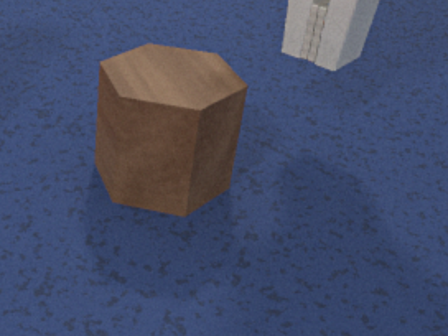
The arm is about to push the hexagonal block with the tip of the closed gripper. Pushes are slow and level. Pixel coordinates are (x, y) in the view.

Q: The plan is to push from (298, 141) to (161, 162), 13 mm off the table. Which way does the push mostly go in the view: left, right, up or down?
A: left

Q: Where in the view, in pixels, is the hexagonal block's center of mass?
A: (166, 126)

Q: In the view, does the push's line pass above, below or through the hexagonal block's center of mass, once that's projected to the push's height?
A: Below it

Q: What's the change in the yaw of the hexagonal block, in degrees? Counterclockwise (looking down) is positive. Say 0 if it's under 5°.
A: -52
